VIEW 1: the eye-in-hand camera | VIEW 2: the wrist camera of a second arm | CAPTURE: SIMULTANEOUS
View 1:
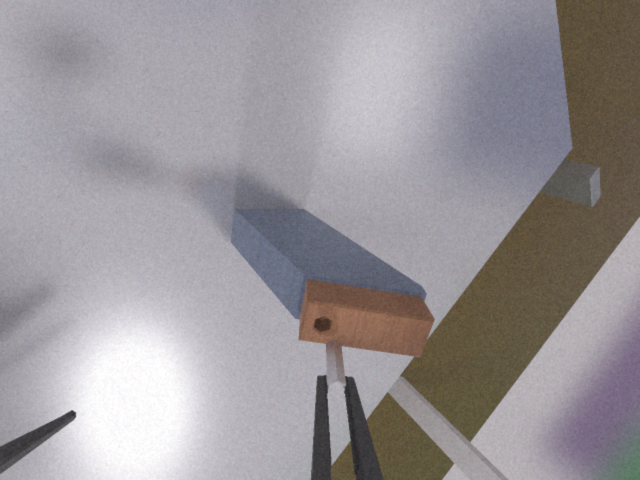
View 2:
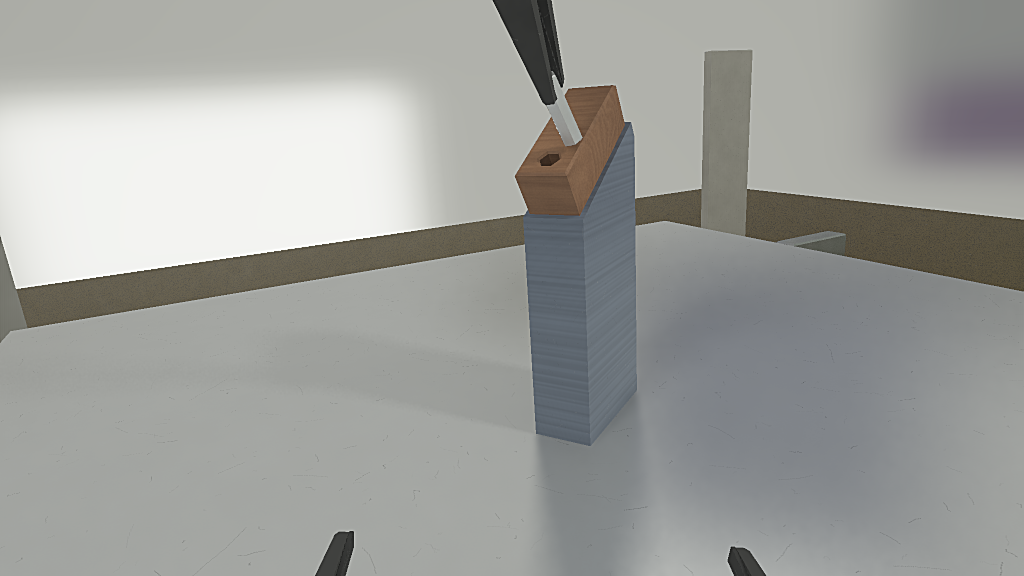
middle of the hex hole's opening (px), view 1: (323, 325)
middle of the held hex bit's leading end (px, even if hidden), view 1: (333, 347)
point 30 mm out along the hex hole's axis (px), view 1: (325, 366)
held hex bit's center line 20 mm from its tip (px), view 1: (334, 371)
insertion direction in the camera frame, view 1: [-0.03, -0.37, 0.93]
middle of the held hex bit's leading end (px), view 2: (573, 140)
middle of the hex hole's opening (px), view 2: (549, 158)
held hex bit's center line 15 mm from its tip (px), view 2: (560, 112)
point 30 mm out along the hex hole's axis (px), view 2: (528, 99)
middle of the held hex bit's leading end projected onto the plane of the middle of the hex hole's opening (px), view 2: (575, 147)
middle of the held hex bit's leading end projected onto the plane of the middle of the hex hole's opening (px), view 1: (332, 342)
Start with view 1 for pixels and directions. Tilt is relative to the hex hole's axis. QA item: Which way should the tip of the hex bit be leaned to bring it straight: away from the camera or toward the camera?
The tip should be leaned 6° toward the camera.
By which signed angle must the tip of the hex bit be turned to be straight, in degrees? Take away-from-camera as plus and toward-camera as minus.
-6°
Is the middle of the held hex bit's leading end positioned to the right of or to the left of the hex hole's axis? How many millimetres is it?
right, 4.5 mm
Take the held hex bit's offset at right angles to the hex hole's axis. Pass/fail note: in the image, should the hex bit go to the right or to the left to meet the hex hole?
To the left
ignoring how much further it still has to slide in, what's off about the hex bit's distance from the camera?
it's too far
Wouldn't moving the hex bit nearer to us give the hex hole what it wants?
Yes
